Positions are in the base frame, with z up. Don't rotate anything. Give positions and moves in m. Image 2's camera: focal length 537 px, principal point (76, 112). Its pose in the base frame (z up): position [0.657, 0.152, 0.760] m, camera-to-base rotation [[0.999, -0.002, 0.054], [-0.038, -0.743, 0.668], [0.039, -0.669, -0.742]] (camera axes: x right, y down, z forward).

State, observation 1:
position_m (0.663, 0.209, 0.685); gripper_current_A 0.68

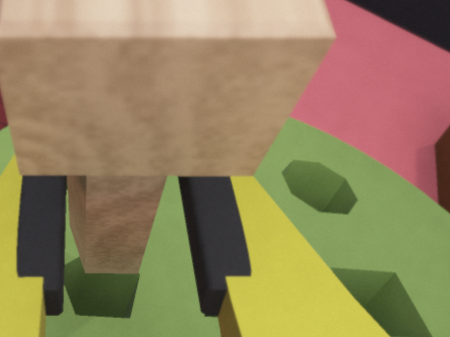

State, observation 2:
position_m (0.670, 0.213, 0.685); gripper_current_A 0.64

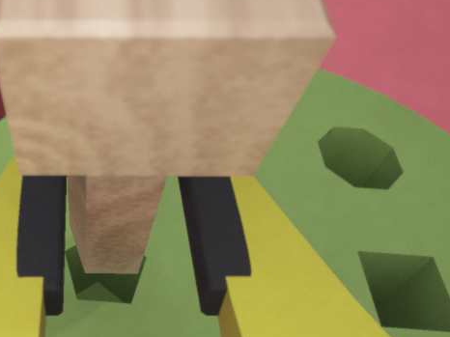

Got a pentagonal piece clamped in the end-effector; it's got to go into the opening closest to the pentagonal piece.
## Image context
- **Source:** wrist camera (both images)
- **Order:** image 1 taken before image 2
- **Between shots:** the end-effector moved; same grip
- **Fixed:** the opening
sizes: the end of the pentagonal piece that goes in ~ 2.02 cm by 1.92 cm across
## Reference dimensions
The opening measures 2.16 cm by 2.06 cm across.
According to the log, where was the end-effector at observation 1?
(0.663, 0.209, 0.685)
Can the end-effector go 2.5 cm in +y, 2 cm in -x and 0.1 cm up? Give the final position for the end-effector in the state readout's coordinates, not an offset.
(0.650, 0.238, 0.686)
